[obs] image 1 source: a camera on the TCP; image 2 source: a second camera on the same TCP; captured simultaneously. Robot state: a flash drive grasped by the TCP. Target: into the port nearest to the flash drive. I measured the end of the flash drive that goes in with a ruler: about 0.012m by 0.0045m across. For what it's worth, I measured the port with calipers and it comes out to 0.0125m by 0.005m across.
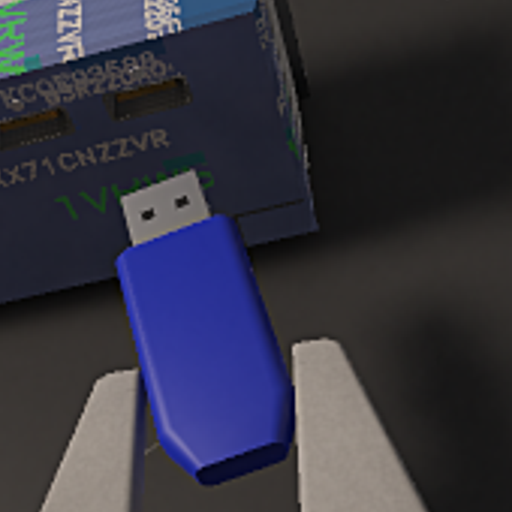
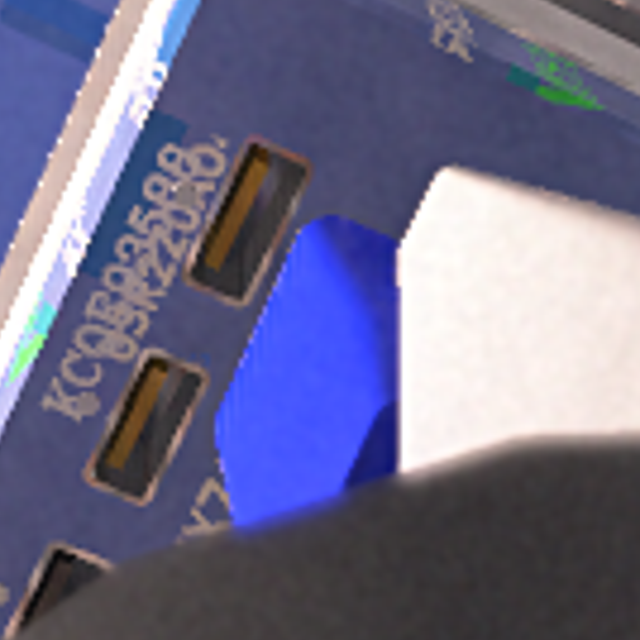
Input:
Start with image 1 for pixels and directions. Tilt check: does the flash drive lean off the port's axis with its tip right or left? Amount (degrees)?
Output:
left, 8.8 degrees
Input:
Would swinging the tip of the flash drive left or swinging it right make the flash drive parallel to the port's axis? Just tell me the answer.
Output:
right
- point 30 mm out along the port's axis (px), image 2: [243, 357]
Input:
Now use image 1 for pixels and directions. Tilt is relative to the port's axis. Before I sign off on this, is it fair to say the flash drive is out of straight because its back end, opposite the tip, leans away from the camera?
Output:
No
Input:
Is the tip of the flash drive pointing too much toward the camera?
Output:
No
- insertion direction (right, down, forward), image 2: [-0.04, -0.42, 0.91]
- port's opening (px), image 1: [147, 98]
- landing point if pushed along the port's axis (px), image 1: [156, 117]
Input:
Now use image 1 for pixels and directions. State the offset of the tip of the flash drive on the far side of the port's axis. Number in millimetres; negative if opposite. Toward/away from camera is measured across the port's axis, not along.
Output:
4
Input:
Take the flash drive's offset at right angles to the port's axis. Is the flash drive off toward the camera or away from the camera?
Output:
away from the camera
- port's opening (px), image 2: [246, 223]
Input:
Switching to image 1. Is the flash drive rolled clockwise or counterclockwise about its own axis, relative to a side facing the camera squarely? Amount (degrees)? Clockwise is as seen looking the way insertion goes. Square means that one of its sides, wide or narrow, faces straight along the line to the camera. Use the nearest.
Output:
counterclockwise, 6.1 degrees
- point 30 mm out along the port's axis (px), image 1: [156, 241]
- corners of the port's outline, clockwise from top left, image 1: [104, 96], [181, 76], [190, 100], [115, 119]
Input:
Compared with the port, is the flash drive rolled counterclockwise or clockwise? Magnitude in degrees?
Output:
counterclockwise, 1.2 degrees
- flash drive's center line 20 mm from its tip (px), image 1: [190, 289]
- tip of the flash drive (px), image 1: [161, 192]
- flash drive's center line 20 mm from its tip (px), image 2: [324, 375]
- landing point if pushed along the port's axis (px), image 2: [292, 241]
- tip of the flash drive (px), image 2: [296, 311]
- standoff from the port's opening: 17 mm
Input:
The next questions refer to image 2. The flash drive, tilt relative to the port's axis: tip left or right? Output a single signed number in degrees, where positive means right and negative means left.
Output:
-4.4
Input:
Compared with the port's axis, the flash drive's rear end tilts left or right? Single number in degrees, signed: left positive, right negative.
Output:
-4.4
